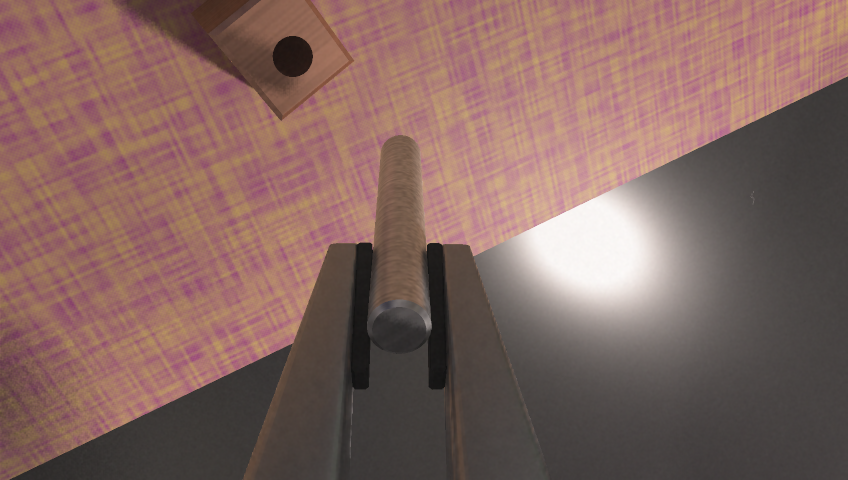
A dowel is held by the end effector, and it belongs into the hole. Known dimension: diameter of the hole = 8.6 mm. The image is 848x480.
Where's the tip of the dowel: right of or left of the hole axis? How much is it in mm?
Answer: right, 16.5 mm
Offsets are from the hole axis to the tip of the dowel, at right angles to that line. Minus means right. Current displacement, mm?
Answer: -16.5 mm
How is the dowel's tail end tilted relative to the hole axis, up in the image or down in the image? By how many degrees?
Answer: down, 1°
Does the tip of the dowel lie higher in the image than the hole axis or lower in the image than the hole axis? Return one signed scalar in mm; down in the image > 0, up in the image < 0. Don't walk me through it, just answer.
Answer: 17.2
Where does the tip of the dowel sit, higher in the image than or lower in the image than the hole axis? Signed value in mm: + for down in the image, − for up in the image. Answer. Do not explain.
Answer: 17.2
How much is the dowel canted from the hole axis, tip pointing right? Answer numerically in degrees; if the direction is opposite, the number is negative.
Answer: 21
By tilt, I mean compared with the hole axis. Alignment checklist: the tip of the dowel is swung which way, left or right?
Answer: right
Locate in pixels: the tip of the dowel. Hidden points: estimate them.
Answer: (400, 152)
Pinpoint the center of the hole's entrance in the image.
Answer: (292, 56)
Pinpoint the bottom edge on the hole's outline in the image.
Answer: (294, 76)
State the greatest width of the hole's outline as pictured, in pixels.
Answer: 41 px
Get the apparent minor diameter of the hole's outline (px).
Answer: 40 px
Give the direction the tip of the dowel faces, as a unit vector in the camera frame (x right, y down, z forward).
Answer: [-0.03, -0.45, 0.89]
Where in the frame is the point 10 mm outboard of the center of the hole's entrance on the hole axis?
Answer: (304, 65)
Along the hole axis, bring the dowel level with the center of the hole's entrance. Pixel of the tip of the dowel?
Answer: (369, 127)
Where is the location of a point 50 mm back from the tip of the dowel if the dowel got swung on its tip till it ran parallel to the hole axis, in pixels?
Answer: (518, 250)
